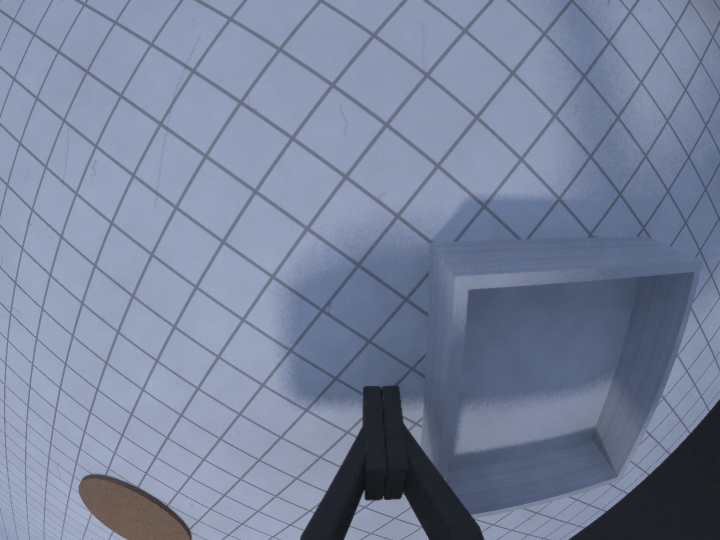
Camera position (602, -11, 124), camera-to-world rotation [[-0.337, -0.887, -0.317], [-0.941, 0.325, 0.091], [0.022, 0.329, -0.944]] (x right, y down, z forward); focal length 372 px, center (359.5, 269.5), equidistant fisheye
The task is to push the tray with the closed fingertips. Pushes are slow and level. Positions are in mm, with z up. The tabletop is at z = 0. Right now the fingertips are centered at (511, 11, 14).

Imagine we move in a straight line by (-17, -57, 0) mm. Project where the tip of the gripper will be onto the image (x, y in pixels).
(524, 390)

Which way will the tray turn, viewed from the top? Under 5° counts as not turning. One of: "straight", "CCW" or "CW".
straight

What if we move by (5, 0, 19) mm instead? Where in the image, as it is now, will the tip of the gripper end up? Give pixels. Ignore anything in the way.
(378, 431)

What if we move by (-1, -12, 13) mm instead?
(414, 422)

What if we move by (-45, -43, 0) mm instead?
(501, 445)

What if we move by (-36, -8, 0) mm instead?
(422, 457)

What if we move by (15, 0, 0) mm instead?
(366, 377)
